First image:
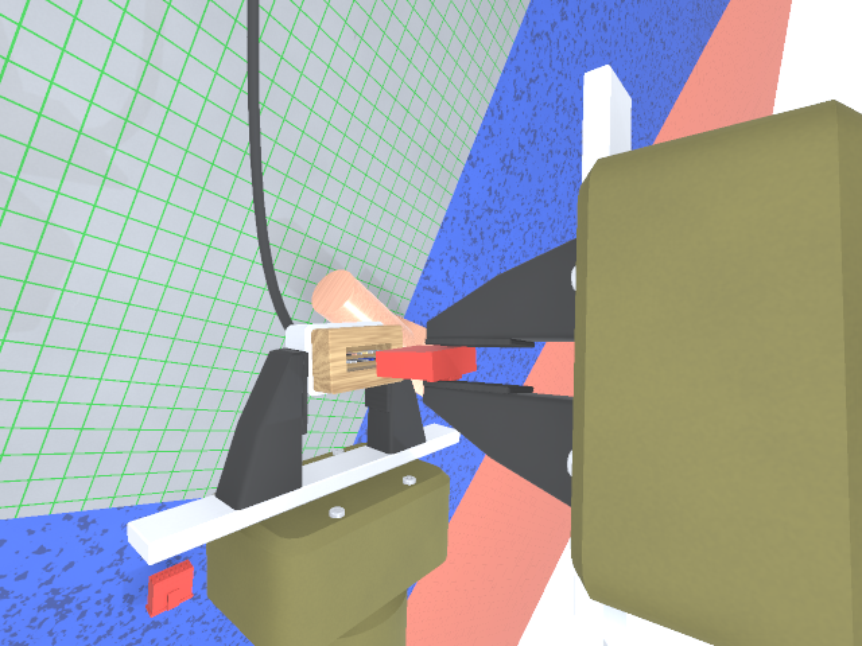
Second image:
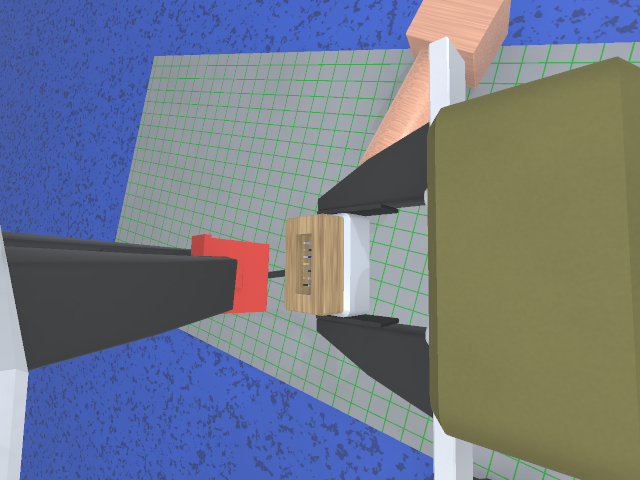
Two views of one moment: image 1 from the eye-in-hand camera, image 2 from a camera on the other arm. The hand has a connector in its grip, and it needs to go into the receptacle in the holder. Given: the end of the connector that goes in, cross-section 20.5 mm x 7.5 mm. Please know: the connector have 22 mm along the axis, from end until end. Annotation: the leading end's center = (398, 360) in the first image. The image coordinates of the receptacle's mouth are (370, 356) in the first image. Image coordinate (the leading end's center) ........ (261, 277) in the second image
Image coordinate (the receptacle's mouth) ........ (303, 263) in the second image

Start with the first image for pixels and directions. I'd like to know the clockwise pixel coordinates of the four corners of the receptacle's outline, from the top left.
(345, 347), (391, 342), (392, 365), (346, 372)
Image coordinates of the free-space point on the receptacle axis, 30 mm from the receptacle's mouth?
(438, 359)
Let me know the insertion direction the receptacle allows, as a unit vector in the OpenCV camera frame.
[-0.76, 0.02, 0.65]
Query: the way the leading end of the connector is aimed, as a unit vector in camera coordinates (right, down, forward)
[-0.79, 0.02, 0.61]
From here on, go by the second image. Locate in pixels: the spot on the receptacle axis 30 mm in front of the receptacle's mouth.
(226, 263)
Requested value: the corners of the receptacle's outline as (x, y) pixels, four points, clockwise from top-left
(296, 234), (311, 233), (310, 295), (295, 293)
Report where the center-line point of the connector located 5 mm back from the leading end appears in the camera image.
(247, 276)
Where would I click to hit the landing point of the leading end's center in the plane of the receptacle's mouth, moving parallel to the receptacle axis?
(303, 276)
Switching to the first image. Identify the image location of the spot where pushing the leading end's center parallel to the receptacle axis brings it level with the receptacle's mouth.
(360, 358)
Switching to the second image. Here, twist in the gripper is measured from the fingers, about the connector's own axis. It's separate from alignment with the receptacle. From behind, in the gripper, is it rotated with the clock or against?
against
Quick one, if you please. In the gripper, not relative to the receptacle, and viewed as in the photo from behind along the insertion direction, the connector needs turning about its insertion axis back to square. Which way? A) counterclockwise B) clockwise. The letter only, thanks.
B
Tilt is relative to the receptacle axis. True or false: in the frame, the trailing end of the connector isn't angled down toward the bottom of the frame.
True
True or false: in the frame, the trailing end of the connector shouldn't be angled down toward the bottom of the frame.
False
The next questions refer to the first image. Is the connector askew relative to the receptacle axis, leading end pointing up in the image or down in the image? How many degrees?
0°
